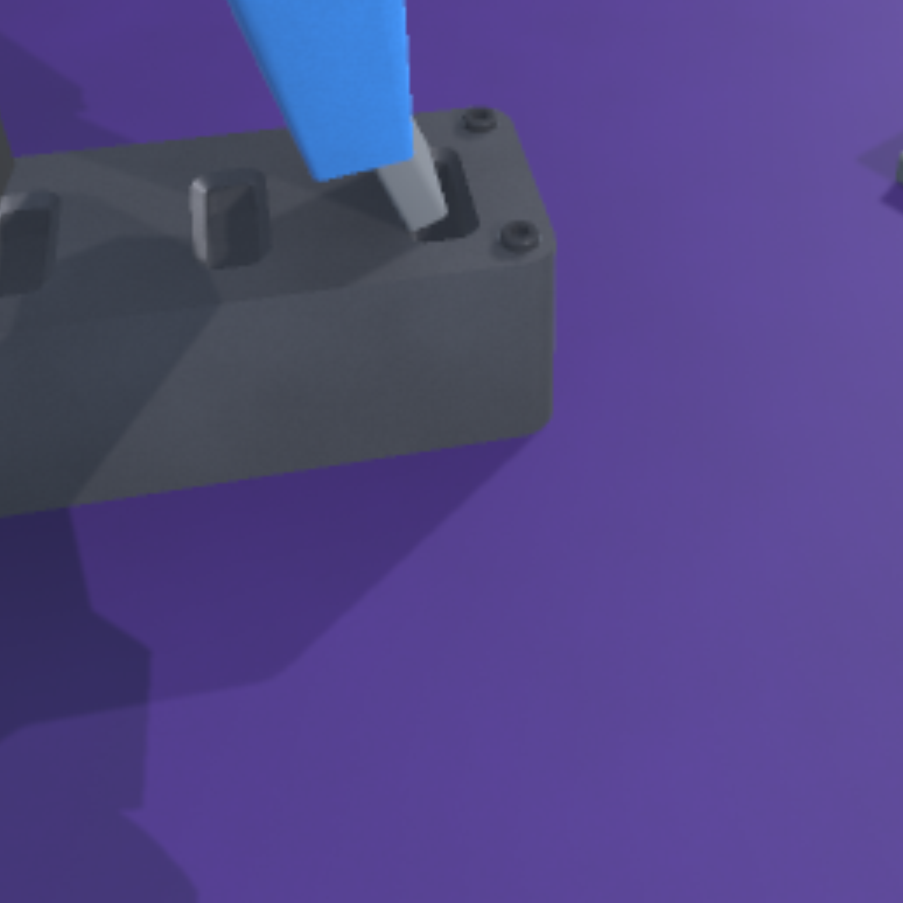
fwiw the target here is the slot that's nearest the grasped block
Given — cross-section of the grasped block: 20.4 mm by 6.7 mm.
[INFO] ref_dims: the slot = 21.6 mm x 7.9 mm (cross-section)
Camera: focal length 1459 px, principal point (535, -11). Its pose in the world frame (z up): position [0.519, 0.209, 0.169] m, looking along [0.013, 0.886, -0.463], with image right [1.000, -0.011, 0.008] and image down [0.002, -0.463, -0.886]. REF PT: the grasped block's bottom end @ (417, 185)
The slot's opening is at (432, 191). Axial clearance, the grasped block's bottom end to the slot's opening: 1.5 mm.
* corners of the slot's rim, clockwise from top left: (398, 156), (446, 151), (469, 229), (417, 236)
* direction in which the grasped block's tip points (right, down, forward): [0.35, 0.78, 0.52]
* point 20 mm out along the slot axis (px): (429, 82)
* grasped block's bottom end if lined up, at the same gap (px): (432, 184)
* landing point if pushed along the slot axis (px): (418, 193)

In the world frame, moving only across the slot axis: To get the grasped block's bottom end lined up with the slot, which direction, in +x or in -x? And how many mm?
+x, 2.3 mm

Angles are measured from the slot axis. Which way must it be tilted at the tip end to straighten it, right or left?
left

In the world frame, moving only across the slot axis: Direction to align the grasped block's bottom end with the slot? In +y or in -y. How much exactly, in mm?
+y, 0.5 mm

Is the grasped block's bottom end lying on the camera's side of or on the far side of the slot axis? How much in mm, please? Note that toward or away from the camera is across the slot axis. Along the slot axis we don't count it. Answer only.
camera's side, 0.3 mm

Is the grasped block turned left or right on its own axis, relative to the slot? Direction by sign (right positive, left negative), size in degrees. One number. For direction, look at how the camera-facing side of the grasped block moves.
+1

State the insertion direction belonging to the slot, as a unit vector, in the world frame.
[0.00, 0.00, -1.00]

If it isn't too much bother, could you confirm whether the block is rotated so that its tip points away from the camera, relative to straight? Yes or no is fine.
Yes

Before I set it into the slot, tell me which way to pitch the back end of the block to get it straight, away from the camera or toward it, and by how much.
Away from the camera by 4°

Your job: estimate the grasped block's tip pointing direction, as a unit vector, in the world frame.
[0.35, 0.09, -0.93]
